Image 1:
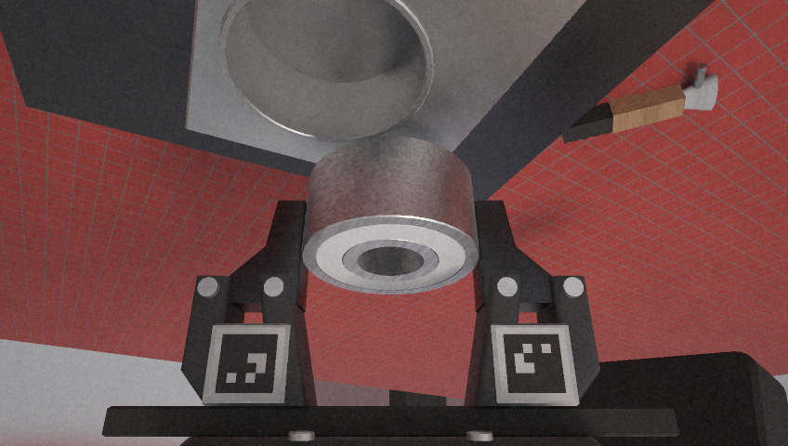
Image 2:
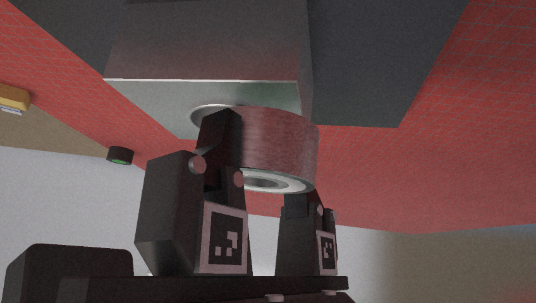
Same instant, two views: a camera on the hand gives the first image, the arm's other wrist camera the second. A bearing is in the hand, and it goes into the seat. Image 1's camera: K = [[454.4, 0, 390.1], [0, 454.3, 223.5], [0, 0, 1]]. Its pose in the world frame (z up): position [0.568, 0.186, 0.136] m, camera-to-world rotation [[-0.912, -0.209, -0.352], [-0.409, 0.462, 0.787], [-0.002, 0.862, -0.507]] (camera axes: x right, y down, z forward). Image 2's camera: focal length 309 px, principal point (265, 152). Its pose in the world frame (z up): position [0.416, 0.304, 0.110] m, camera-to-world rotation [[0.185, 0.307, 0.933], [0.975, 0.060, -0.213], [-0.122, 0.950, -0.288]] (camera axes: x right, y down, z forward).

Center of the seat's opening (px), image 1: (328, 74)
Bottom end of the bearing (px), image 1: (390, 190)
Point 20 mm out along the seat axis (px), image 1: (321, 143)
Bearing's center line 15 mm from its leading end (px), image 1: (390, 239)
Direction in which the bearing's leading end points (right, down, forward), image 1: [0.00, -0.86, 0.51]
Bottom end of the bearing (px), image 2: (264, 130)
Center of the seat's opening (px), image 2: (234, 126)
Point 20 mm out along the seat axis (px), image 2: (228, 165)
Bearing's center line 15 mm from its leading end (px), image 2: (259, 166)
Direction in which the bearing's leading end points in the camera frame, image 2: [0.12, -0.95, 0.29]
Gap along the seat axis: 11 mm
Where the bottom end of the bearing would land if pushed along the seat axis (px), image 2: (267, 105)
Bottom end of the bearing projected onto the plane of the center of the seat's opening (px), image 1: (390, 158)

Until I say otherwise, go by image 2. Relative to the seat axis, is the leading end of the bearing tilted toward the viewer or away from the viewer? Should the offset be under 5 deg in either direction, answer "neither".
neither

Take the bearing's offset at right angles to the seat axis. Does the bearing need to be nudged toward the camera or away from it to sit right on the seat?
Away from it

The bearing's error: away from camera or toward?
Toward the camera.

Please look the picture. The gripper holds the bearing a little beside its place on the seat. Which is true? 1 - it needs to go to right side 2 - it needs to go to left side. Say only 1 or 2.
2

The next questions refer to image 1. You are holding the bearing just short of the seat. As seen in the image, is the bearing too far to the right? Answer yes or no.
Yes

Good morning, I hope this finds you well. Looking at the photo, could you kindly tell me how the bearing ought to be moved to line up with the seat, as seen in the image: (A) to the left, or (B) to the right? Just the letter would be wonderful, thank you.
A

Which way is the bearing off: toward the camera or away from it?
Away from the camera, 28 mm.
